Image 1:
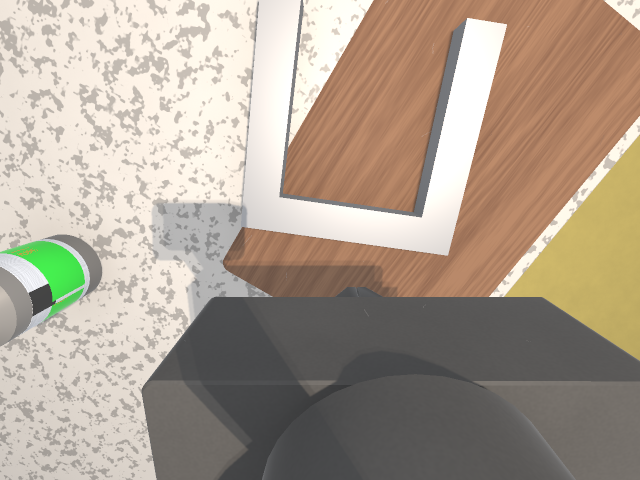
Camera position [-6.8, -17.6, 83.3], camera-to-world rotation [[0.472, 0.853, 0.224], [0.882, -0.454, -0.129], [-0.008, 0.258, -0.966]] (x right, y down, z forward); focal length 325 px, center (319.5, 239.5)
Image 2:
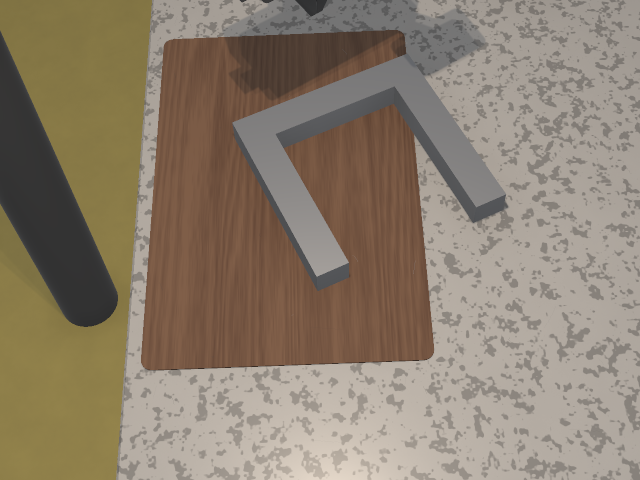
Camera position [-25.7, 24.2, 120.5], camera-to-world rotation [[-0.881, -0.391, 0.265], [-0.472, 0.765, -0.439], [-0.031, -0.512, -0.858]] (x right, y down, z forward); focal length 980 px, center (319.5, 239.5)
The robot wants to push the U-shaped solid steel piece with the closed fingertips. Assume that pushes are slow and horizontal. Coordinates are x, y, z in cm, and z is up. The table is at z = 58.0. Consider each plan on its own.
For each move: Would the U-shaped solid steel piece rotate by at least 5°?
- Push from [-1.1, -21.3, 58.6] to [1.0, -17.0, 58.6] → No
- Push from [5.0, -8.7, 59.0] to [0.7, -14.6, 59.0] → Yes
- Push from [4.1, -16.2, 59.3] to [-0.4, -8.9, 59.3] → Yes
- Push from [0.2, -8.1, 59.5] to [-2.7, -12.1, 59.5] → No
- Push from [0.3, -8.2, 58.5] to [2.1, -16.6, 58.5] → Yes
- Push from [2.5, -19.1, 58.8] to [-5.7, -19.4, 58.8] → Yes
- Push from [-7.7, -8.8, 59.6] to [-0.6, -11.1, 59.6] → Yes
